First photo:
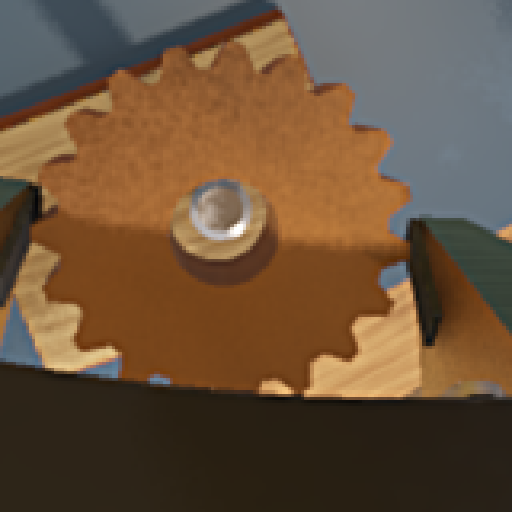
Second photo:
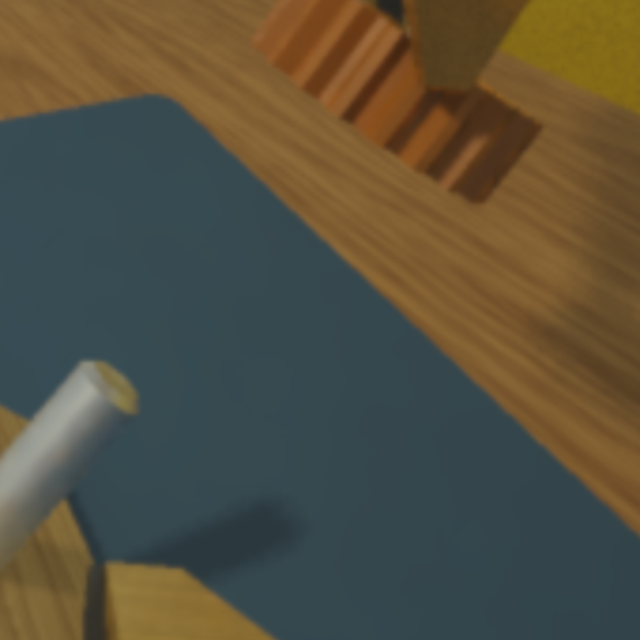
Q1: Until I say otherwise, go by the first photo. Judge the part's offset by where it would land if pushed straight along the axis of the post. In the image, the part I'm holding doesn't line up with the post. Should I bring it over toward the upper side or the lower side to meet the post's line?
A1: lower

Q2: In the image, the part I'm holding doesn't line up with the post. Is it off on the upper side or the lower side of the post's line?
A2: upper

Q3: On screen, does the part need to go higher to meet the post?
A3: No

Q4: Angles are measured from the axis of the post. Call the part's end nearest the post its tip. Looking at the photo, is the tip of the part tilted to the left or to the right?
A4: To the left.

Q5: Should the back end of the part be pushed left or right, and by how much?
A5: Left, 3.9°

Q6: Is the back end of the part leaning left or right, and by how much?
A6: Right, 3.9°

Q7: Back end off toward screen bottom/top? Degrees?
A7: Toward screen bottom, 5.2°

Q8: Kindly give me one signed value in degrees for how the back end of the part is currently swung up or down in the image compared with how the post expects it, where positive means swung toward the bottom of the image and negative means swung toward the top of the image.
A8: +5.2°
